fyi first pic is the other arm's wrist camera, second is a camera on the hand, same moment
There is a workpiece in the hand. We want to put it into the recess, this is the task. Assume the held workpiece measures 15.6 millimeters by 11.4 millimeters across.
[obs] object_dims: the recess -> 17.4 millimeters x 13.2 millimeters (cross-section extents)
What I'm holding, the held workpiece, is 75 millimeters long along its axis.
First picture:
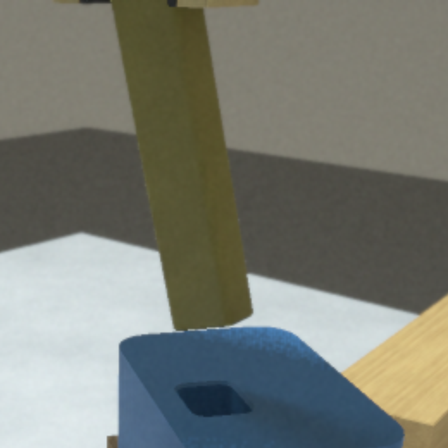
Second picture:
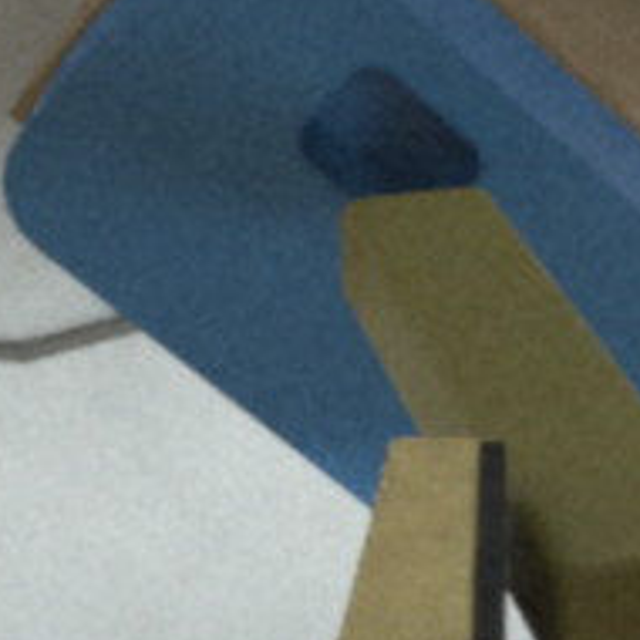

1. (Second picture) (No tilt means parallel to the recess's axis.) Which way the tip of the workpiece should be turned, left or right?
It should be turned to the right.
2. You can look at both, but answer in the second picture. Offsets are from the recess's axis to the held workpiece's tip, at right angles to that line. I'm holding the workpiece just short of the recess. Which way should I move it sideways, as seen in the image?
Left.
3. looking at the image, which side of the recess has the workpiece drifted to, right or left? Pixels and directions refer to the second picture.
right
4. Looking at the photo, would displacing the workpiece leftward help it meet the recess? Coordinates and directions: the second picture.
Yes
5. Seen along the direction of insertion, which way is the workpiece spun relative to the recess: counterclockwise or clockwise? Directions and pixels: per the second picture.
It's spun counterclockwise.
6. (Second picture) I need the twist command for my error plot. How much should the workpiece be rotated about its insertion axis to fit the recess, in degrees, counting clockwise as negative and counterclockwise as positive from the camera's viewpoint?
-42.1°
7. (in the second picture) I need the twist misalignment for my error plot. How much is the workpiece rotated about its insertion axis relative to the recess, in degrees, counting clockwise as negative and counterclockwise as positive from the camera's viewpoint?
42.1°
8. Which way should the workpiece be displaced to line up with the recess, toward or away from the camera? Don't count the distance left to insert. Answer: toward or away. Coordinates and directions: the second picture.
toward
